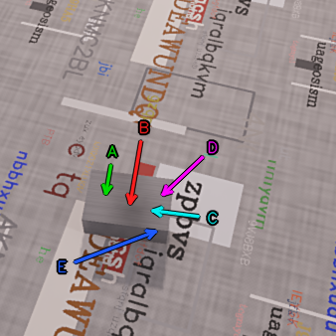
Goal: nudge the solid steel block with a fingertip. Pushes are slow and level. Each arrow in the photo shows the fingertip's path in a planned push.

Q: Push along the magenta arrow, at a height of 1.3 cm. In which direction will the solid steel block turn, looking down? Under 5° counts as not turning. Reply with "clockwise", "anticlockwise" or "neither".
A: clockwise
